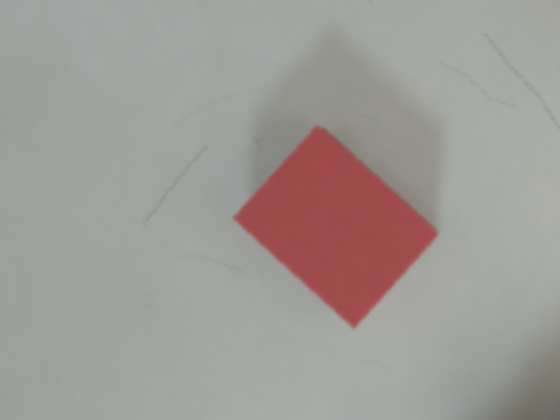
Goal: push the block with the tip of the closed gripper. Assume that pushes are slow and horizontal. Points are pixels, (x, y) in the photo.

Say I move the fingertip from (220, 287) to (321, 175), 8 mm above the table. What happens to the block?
It slides, and turns clockwise by about 55° (seen from above).
